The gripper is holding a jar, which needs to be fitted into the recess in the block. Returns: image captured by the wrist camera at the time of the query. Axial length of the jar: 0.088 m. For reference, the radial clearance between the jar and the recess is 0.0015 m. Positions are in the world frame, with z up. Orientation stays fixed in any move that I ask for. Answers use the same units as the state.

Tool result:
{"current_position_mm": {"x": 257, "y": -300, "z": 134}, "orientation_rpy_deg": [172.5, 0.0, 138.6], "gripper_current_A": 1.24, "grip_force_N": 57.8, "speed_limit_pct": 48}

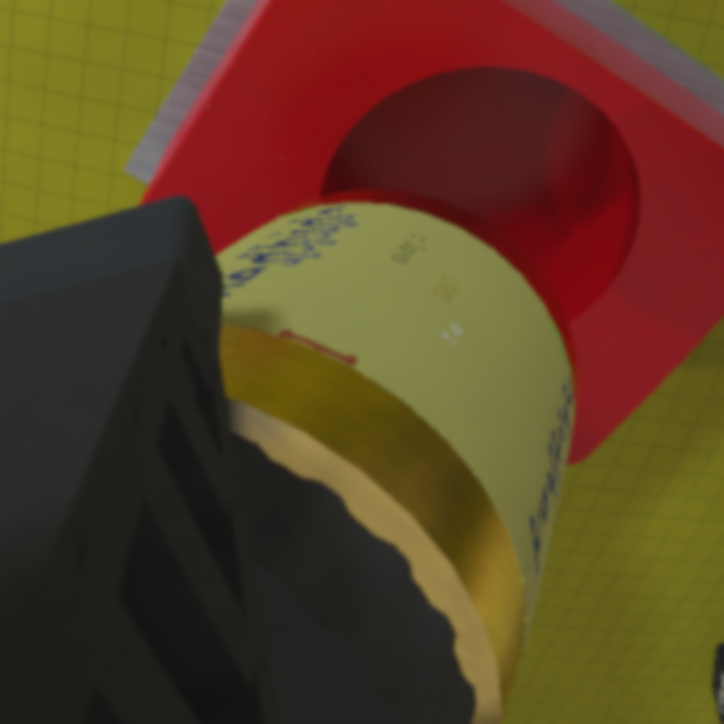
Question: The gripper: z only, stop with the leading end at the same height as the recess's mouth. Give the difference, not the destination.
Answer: {"x": 0, "y": 0, "z": -42}
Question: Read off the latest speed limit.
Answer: 48%
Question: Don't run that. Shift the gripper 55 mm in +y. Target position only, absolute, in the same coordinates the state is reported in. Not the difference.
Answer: {"x": 257, "y": -245, "z": 134}
